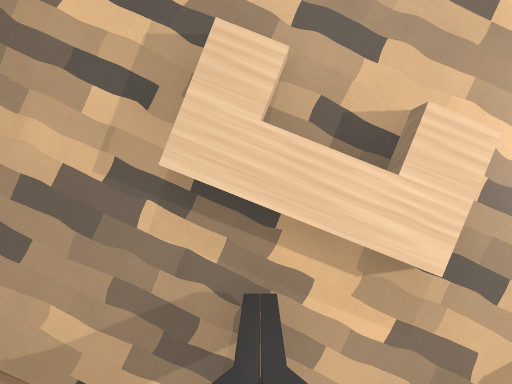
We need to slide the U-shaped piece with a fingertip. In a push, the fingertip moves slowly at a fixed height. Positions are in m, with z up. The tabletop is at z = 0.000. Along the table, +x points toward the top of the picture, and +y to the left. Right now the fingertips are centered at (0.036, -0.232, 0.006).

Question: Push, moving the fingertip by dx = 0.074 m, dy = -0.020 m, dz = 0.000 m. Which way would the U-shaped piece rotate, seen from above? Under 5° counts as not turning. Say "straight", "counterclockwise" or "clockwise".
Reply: clockwise

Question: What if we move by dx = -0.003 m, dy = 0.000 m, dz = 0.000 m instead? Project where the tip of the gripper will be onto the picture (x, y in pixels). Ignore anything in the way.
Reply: (260, 318)
